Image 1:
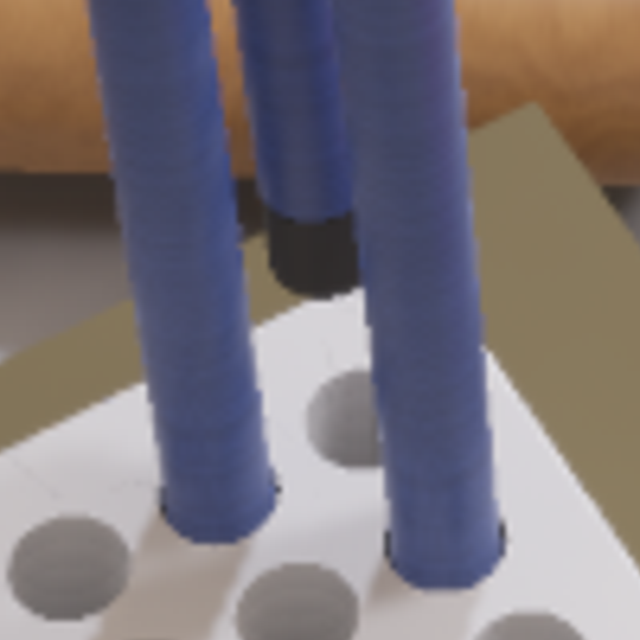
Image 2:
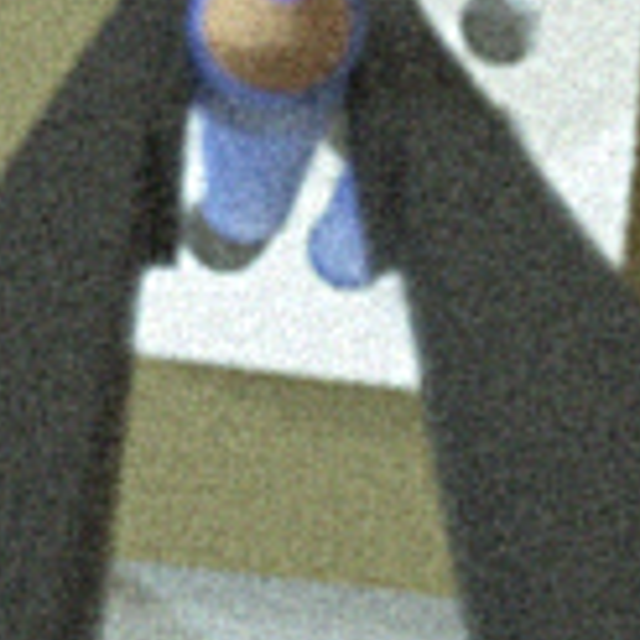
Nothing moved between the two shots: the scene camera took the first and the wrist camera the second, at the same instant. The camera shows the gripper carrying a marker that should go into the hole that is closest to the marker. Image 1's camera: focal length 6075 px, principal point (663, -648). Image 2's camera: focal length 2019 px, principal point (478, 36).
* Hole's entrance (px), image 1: (365, 418)
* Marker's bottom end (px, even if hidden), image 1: (325, 259)
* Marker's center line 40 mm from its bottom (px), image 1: (291, 4)
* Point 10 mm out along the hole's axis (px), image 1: (358, 362)
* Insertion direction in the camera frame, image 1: [0.03, 0.69, 0.72]
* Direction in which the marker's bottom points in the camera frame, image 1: [0.04, 0.70, 0.71]
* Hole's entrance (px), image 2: (226, 230)
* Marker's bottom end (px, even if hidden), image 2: (247, 205)
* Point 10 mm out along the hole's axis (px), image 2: (227, 222)
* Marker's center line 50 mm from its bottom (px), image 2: (256, 153)
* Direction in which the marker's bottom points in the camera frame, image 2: [-0.13, 0.18, 0.97]
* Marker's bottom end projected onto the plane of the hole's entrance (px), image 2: (244, 231)
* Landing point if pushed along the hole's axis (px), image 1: (345, 431)
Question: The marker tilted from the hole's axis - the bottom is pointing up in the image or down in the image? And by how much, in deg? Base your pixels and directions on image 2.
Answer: Up, 1°
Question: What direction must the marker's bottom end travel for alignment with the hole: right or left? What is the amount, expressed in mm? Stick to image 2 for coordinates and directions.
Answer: Left, 2.4 mm
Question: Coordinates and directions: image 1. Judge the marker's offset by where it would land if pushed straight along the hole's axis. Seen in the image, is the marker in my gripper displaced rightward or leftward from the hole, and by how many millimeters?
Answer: Leftward, 2.1 mm
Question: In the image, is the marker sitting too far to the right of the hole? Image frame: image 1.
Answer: No
